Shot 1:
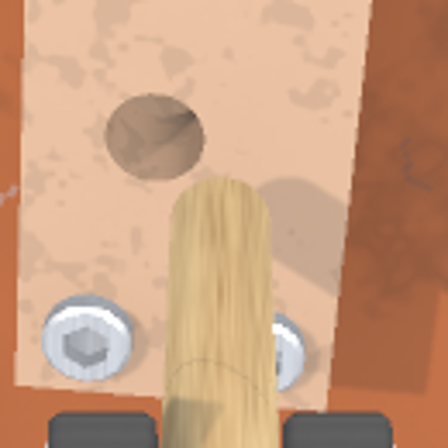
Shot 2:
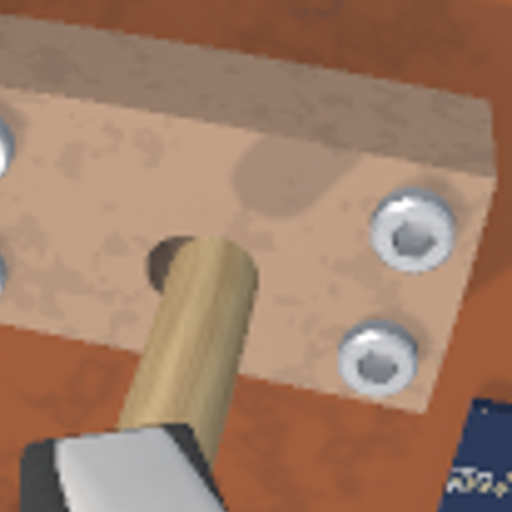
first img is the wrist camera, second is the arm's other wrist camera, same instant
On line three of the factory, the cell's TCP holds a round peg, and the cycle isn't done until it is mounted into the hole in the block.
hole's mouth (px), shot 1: (154,138)
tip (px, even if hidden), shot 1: (220,217)
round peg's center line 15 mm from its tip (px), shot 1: (220,332)
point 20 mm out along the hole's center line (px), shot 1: (129,286)
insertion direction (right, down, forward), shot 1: [0.05, -0.48, 0.88]
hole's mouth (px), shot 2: (188,271)
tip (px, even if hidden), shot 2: (215,272)
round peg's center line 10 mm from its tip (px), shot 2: (194,348)
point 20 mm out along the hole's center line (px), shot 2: (145,434)
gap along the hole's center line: 6.3 mm
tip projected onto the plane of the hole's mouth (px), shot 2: (225,226)
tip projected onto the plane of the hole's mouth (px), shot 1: (224,173)
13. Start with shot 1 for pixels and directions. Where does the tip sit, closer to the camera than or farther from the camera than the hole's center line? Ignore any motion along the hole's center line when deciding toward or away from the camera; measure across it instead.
farther
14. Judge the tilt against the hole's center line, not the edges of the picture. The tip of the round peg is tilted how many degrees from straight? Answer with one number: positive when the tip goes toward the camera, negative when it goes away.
-2°
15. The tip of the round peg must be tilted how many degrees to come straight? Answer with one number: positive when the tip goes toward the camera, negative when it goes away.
+2°
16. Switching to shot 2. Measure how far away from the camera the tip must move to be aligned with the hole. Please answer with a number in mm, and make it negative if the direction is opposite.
5.3
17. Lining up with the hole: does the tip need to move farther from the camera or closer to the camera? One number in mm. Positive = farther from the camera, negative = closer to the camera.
5.3
